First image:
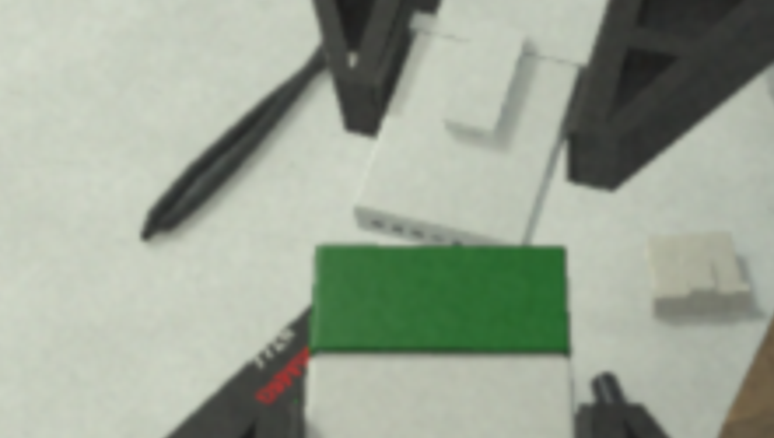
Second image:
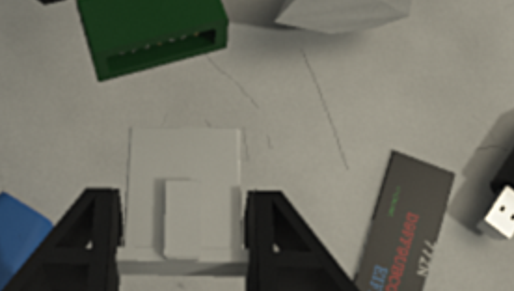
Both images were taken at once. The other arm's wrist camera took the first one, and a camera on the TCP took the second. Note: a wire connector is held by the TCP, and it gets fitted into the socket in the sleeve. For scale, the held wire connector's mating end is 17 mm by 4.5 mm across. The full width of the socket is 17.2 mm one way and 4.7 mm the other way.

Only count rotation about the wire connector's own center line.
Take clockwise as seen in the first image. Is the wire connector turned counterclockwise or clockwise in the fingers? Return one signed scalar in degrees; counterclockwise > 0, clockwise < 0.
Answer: 0
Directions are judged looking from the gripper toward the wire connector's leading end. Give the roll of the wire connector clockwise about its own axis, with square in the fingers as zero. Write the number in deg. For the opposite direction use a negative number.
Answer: 0
